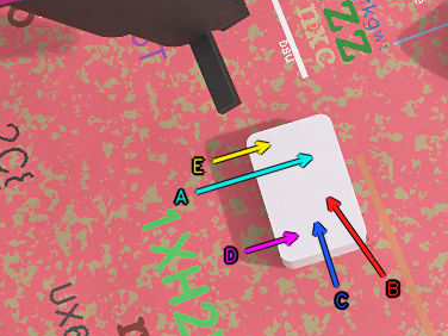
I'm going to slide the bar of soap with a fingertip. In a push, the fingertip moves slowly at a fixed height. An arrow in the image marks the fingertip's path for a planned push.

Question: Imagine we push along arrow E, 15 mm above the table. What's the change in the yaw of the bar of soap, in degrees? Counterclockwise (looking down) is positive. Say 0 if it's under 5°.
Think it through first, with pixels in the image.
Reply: The push goes from [214, 161] to [267, 145].
In the image, it goes mostly right.
The center of mass is at [306, 191].
The push's line passes above the center of mass.
Pushing right, above the center of mass, turns it clockwise.
Answer: -18
